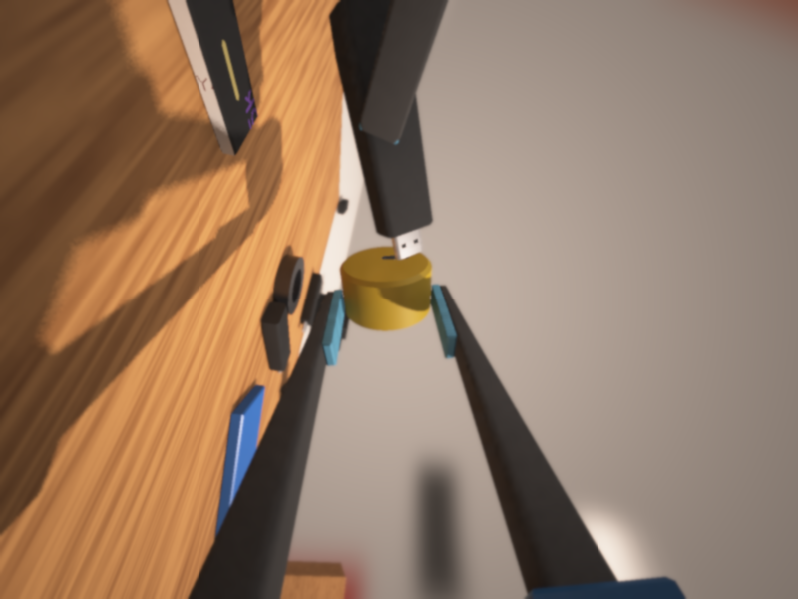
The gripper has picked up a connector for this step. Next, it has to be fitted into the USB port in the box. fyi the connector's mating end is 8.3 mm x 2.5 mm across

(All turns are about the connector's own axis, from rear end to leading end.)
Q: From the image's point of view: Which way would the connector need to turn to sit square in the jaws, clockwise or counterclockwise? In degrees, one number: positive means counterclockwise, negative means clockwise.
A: -26
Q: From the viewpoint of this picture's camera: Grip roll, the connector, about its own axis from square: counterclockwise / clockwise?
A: counterclockwise
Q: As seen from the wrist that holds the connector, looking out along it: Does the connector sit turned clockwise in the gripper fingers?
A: no
